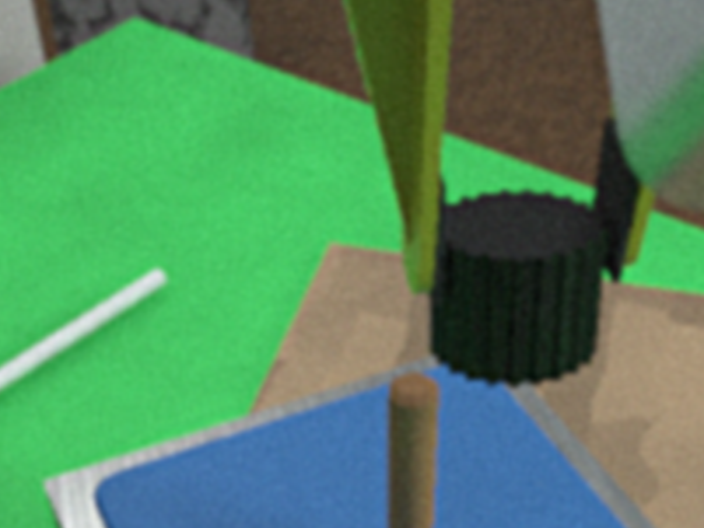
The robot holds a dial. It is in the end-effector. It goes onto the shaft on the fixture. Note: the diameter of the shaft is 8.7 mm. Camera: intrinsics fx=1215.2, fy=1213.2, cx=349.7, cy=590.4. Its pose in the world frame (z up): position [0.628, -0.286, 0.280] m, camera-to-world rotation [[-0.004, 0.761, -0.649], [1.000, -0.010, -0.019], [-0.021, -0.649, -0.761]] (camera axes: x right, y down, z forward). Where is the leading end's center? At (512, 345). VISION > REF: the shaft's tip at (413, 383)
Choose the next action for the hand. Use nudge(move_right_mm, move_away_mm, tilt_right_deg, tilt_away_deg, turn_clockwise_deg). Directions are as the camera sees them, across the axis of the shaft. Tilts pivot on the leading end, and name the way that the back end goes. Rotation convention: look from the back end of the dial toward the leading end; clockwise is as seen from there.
nudge(-15.3, 6.3, 2, -10, 0)
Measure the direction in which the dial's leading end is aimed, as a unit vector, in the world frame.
[0.18, 0.02, -0.98]
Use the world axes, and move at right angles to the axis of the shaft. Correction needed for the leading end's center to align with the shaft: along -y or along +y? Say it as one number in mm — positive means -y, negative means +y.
14.7
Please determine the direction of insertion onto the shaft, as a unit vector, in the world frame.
[0.00, 0.00, -1.00]
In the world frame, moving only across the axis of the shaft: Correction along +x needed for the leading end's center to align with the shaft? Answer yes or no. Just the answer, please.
no
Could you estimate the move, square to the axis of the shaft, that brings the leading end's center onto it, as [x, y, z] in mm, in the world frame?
[-7.7, -14.7, 0.0]
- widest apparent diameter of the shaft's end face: 36 px
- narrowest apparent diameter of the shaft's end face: 23 px
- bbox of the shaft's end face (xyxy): [395, 372, 431, 395]
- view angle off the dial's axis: 62.2°
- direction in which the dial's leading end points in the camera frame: [0.04, 0.77, 0.63]
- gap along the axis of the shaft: 13.8 mm
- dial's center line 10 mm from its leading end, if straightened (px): (517, 291)
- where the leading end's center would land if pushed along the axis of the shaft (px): (505, 413)
